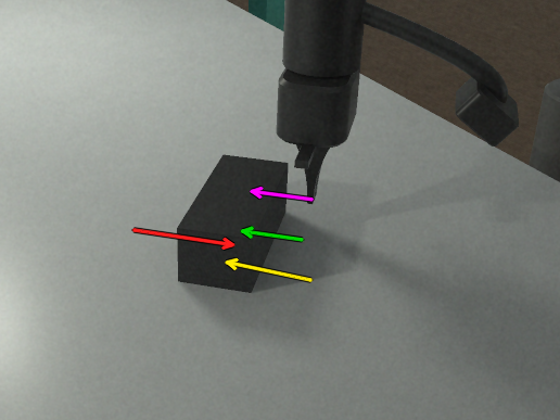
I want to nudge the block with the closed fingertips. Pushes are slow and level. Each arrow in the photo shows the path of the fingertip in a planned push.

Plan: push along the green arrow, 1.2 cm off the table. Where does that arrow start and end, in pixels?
From (301, 239) to (242, 231)

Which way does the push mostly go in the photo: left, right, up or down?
left

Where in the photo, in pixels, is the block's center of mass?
(236, 219)

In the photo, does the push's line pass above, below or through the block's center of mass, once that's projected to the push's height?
Through it

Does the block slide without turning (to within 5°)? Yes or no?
Yes
